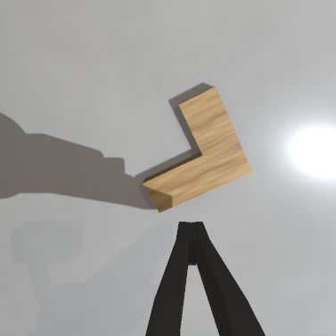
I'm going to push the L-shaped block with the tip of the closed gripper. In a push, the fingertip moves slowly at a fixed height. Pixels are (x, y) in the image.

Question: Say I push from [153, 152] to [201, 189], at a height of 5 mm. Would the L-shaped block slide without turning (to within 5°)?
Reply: No

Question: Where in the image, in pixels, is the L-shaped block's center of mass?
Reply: [200, 157]

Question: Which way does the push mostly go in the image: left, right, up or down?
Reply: right
